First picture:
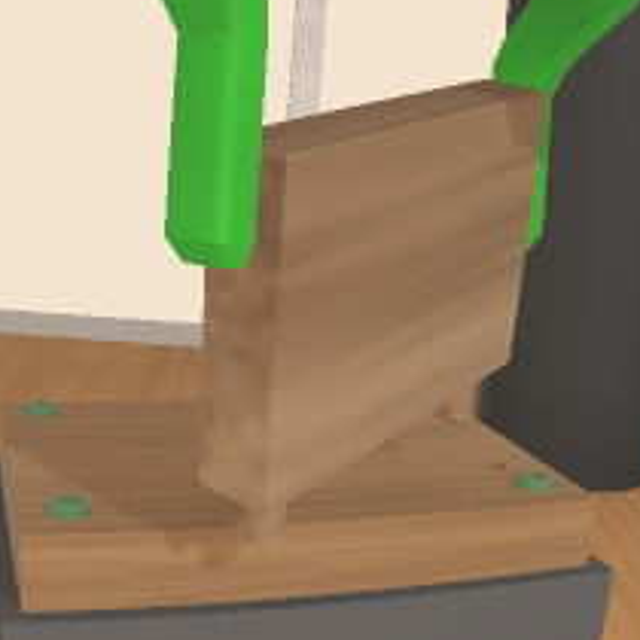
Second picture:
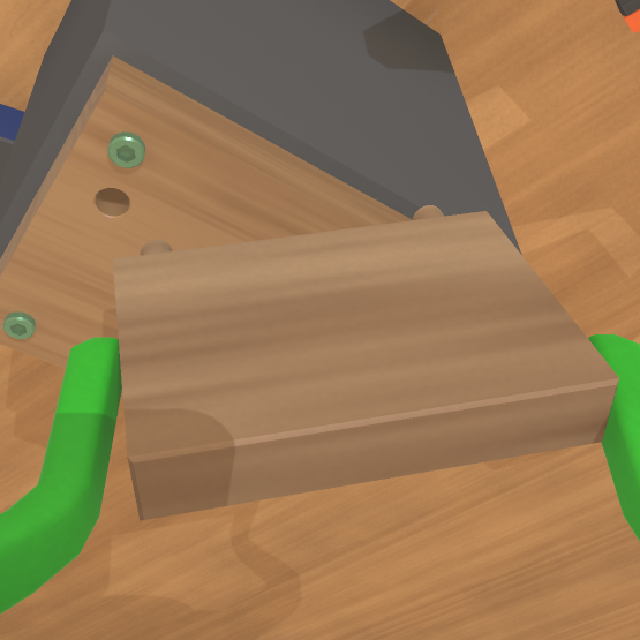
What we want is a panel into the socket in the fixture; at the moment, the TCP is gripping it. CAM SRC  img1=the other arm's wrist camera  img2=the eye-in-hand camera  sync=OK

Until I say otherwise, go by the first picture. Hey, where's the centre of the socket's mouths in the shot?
(357, 472)

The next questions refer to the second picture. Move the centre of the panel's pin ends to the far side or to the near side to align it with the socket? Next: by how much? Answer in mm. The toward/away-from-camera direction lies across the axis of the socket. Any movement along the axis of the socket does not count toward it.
Far side, 7.1 mm

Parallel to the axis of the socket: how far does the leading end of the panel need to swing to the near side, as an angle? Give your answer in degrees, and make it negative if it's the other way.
8

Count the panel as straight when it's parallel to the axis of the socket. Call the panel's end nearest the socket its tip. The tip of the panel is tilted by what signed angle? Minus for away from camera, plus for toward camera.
-8°

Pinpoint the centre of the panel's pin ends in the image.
(293, 233)

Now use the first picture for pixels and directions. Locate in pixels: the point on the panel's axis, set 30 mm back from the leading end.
(395, 207)

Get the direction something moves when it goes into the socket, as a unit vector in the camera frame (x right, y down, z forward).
[-0.07, 0.99, 0.14]

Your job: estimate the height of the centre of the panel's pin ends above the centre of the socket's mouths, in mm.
4.0 mm

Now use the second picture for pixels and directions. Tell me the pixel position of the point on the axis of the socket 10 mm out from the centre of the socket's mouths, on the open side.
(229, 308)

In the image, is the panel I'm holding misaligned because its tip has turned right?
No

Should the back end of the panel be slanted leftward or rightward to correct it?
It should be slanted leftward.

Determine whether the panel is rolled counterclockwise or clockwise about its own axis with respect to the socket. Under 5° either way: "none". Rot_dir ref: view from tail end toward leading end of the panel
Counterclockwise

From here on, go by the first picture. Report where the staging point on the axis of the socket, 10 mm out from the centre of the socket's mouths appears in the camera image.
(363, 392)

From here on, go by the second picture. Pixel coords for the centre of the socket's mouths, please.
(229, 258)

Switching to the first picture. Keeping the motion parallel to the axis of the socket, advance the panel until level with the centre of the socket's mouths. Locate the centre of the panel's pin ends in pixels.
(364, 507)

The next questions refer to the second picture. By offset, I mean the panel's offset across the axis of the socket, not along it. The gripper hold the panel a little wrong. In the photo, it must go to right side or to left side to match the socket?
Left side

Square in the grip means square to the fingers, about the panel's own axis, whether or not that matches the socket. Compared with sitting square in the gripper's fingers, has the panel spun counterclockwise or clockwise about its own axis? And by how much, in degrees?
Counterclockwise, 1°

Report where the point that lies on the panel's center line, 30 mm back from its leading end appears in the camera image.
(354, 383)

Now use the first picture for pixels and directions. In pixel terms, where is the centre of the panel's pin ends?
(367, 473)

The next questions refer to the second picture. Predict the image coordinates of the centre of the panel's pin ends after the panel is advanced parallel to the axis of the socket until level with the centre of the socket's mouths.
(292, 214)

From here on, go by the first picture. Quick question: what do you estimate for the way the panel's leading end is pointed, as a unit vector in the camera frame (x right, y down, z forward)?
[-0.08, 0.94, 0.34]

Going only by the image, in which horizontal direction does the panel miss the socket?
Rightward
